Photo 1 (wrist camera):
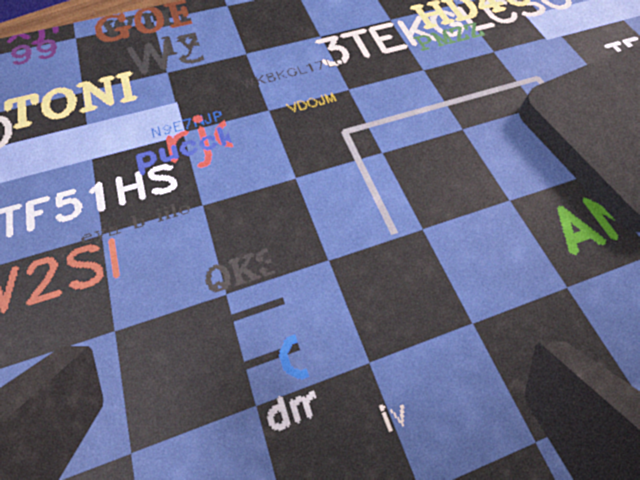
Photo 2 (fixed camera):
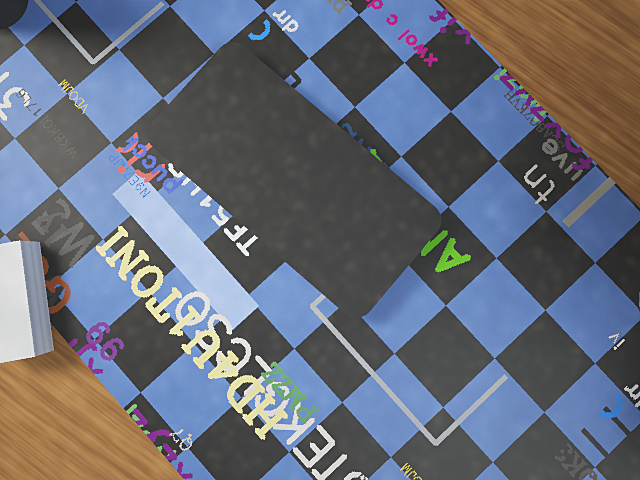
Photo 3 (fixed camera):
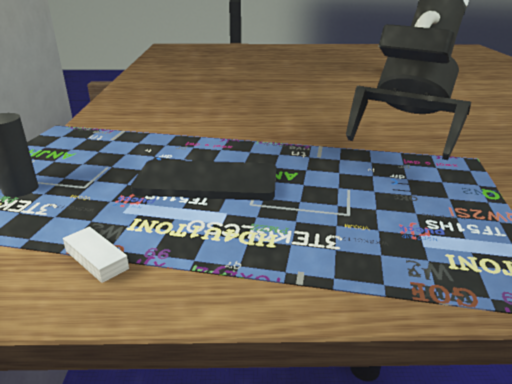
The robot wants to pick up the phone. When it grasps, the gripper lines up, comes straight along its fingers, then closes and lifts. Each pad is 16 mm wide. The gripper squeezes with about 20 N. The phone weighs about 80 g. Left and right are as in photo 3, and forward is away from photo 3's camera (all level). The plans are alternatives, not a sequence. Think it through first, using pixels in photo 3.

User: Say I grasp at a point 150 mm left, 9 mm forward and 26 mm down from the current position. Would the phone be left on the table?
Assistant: Open fingertips: (222, 155) and (297, 174)
Their height above the table: 11 mm
Way in: clear.
The fingers overlap it by 6 mm from their tips.
They meet a corner or a slope.
That's too steep for friction to hold.
Answer: Yes

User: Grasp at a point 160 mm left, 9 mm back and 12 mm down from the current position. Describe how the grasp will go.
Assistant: Open fingertips: (212, 151) and (290, 170)
Their height above the table: 24 mm
Way in: clear.
Between the pads: nothing. They close 14 mm short of it.
Answer: The fingers miss it, and close on air.

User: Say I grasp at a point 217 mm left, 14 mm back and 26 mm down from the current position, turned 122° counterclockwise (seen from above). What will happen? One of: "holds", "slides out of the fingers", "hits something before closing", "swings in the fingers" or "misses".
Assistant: Open fingertips: (201, 155) and (193, 195)
Their height above the table: 11 mm
Way in: clear.
The fingers overlap it by 6 mm from their tips.
Width at the pads: 73 mm
Once gripped, the pads press on it about 10° from head-on.
Weight: about 80 g
Center of mass: (207, 178)
The pads can hold that.
Answer: holds

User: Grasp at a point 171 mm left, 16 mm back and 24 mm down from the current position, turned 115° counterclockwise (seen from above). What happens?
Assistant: Open fingertips: (233, 194) and (244, 154)
Their height above the table: 13 mm
Way in: clear.
The fingers overlap it by 3 mm from their tips.
Width at the pads: 72 mm
Once gripped, the pads press on it head-on.
Weight: about 80 g
Center of mass: (207, 178)
The pads can hold that.
Answer: It's held firmly, and lifts cleanly.

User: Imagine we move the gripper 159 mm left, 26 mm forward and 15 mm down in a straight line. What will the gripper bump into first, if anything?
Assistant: Path of the gripper's tip: (394, 147) to (250, 149)
Height above the table: 37 mm to 22 mm
Nothing is in the way.
Answer: Nothing
